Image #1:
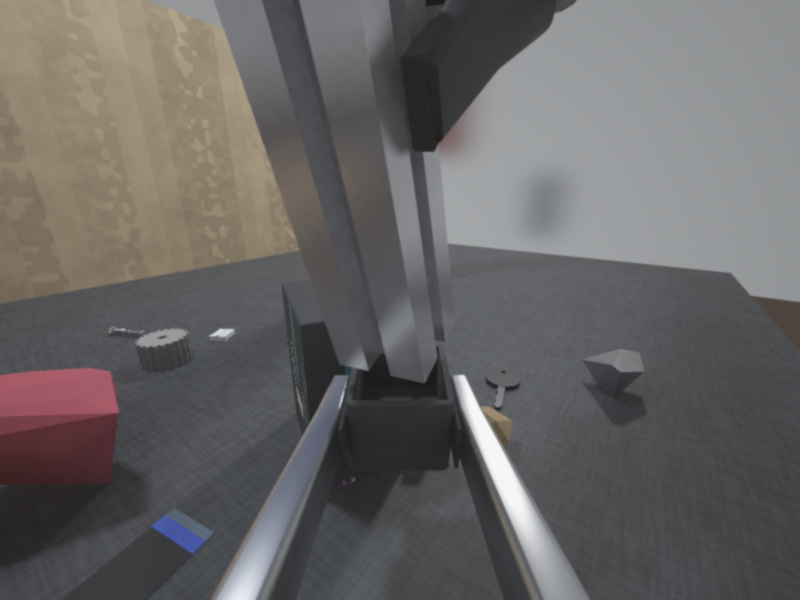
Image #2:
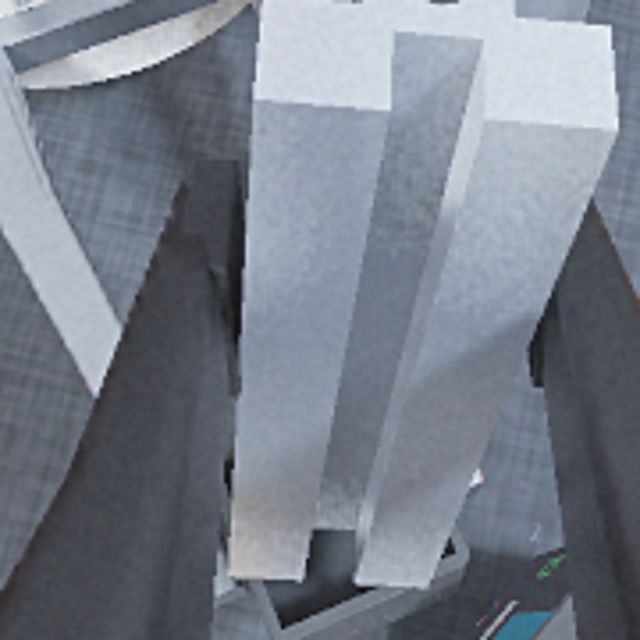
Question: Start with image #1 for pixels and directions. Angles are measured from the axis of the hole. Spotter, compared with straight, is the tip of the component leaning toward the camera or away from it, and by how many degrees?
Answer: Away from the camera, 6°
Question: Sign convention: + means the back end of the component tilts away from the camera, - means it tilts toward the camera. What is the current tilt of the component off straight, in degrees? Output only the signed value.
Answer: -6
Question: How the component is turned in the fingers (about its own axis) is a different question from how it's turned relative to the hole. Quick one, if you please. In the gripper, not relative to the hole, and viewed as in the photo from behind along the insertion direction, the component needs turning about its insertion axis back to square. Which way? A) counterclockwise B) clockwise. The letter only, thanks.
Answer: A
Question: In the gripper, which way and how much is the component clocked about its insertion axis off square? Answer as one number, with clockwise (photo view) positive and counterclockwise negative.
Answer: 3°
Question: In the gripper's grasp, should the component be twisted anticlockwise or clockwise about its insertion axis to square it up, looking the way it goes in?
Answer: Anticlockwise
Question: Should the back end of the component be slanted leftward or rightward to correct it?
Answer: It should be slanted rightward.
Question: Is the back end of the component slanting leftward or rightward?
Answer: It slants leftward.
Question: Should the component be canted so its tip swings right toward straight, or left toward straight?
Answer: Left
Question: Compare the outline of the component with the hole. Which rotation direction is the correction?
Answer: Counterclockwise
